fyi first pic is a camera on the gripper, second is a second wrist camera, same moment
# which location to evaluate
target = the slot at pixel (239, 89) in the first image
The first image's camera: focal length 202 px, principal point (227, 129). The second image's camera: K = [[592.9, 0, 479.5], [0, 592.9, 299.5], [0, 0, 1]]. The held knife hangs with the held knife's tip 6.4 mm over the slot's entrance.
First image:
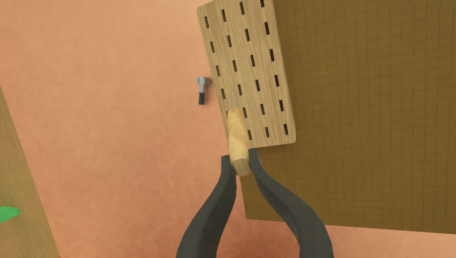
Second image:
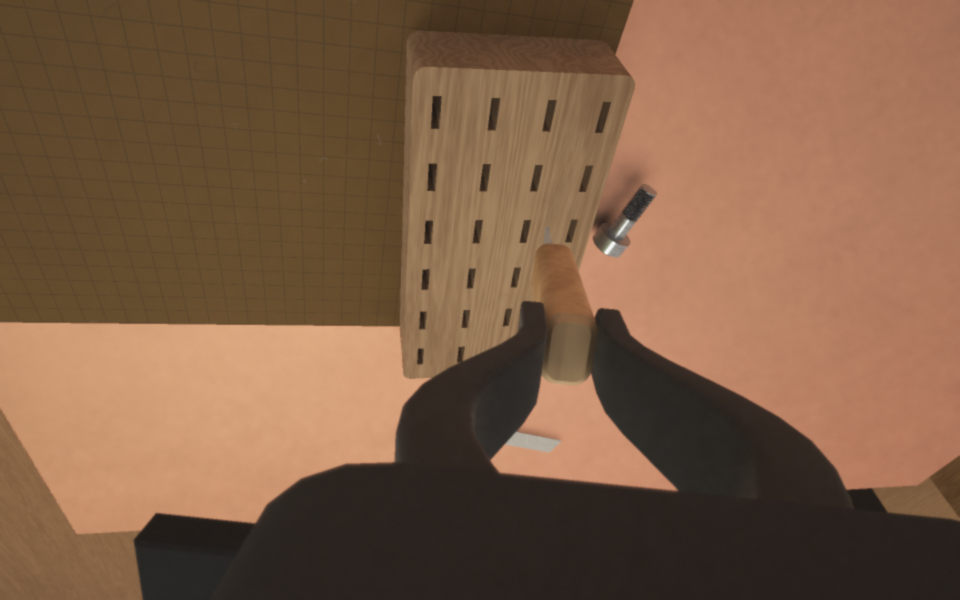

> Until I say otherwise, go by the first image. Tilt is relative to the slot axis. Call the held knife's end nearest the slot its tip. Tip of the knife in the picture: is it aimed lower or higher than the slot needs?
higher
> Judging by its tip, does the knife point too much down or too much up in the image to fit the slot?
up
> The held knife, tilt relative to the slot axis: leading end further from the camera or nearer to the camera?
Further
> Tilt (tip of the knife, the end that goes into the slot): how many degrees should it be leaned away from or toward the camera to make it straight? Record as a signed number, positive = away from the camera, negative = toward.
-16°
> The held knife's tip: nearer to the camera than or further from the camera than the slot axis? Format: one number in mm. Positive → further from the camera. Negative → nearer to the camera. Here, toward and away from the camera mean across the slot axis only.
7
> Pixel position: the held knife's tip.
(233, 94)
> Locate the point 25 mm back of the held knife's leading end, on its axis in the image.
(234, 103)
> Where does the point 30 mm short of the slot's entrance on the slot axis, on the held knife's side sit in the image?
(232, 91)
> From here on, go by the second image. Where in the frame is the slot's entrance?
(525, 231)
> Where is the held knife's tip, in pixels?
(544, 234)
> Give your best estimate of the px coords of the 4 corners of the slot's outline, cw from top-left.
(524, 219), (531, 219), (526, 242), (519, 243)
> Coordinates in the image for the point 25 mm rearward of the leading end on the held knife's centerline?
(547, 248)
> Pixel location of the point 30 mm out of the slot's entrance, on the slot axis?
(539, 274)
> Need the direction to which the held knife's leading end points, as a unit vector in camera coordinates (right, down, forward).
[0.05, -0.34, 0.94]
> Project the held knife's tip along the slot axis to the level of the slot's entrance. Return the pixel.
(541, 225)
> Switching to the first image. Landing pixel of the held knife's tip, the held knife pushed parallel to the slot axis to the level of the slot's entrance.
(234, 93)
